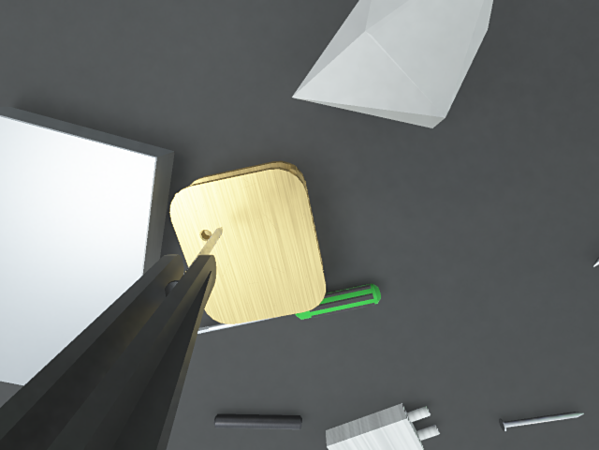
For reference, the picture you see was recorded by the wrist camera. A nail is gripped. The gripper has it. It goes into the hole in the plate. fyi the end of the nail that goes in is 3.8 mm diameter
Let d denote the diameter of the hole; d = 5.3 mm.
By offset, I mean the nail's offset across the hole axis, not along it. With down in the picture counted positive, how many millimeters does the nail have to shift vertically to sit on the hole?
7 mm

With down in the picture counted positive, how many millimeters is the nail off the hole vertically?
-7 mm

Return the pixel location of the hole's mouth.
(205, 235)

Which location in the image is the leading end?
(221, 227)

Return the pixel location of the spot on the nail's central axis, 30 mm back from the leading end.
(204, 252)

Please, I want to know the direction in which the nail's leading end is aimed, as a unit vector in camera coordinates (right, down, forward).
[0.01, -0.34, 0.94]

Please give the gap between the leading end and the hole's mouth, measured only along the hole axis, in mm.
7 mm

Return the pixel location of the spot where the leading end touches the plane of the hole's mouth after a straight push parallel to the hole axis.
(224, 222)

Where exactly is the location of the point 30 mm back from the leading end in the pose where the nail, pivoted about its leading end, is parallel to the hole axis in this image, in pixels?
(205, 252)

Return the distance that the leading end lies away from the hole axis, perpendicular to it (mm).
13 mm
